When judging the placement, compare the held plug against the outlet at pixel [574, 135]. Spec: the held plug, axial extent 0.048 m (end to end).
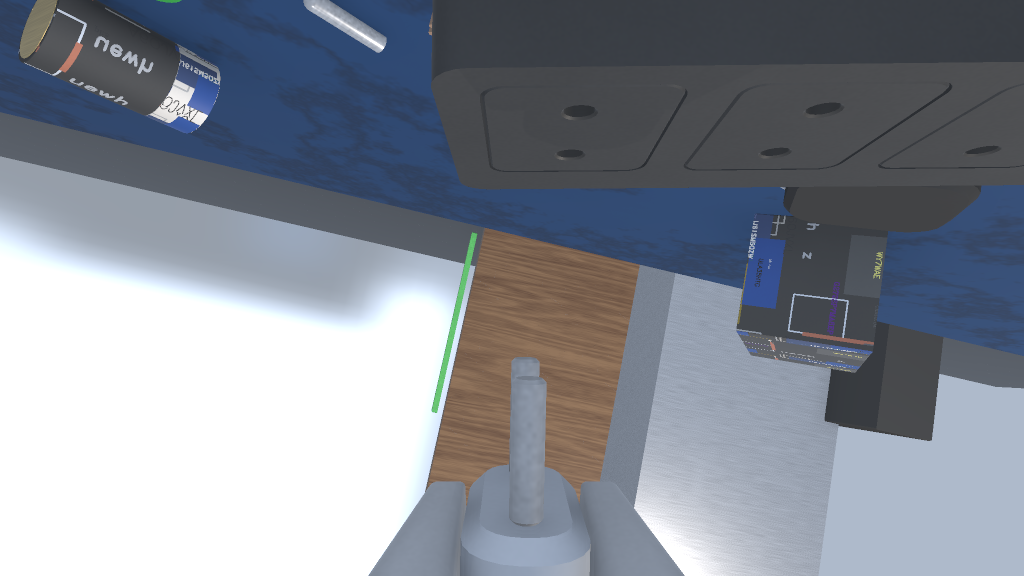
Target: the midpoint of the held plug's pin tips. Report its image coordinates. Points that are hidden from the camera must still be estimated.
(527, 367)

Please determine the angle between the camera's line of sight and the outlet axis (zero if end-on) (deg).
68 deg

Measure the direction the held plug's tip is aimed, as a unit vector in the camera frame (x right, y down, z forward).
[0.02, -1.00, -0.01]

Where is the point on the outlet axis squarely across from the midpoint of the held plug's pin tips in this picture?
(578, 368)

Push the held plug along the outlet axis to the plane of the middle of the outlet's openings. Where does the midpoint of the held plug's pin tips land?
(525, 102)

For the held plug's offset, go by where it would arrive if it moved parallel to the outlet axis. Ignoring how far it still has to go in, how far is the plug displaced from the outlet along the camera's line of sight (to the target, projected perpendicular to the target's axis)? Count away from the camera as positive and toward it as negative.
-13.9 mm

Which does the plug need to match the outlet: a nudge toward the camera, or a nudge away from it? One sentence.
It needs a nudge away from the camera.

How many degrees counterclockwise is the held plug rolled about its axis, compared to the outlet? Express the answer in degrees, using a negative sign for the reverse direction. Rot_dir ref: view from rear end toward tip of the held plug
-1

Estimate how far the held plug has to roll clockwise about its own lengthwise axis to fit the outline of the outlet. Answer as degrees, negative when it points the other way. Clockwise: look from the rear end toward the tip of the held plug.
-1

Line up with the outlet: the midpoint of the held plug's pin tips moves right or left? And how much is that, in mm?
right, 7.8 mm

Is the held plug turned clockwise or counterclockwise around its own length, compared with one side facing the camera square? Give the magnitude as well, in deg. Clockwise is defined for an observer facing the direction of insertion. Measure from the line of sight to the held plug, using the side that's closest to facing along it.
clockwise, 2 deg

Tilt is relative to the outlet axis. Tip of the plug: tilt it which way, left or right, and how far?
2° to the left

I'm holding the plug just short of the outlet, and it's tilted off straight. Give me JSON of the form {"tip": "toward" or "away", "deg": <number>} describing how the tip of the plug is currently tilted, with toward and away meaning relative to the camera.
{"tip": "toward", "deg": 9}

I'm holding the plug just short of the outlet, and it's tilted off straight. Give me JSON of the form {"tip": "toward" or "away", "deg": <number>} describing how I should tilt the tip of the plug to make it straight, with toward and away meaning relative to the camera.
{"tip": "away", "deg": 9}

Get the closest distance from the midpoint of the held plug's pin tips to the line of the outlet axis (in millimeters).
15.9 mm
